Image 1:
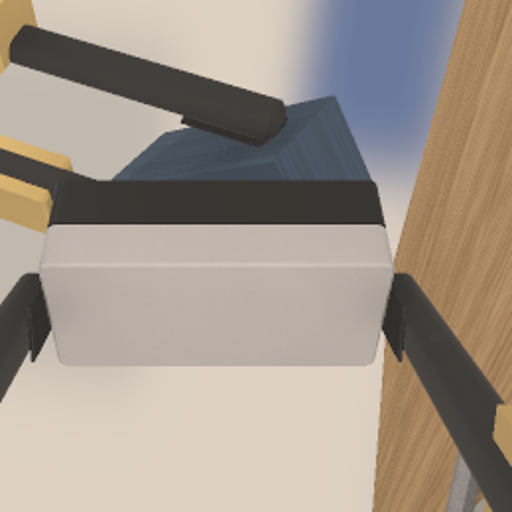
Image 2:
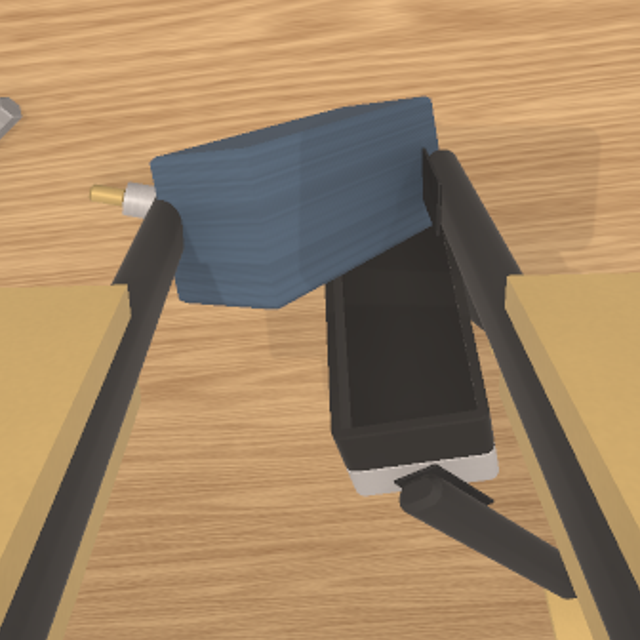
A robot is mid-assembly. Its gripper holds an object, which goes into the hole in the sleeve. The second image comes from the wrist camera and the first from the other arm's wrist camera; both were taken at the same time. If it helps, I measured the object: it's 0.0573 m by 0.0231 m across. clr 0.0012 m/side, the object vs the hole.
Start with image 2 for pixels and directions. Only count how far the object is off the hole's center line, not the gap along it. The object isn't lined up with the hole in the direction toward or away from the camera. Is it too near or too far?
Too near

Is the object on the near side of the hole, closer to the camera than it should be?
Yes

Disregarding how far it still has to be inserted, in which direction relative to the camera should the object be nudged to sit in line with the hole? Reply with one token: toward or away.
away

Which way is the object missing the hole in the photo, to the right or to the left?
It's missing it to the left.

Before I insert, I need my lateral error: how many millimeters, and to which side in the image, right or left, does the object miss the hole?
10.6 mm, left

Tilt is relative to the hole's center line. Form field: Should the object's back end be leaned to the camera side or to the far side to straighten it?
The back end should be leaned 33° to the camera side.

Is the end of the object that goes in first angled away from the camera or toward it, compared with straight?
toward

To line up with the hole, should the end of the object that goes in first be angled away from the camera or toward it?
away
